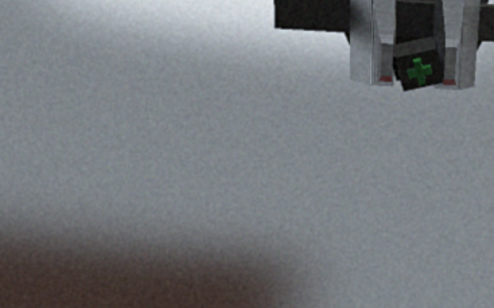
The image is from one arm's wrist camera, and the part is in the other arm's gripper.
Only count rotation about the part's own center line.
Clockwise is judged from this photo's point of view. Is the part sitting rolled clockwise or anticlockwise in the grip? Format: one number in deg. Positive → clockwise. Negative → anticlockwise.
-15

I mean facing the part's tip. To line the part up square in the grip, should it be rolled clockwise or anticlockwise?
Clockwise
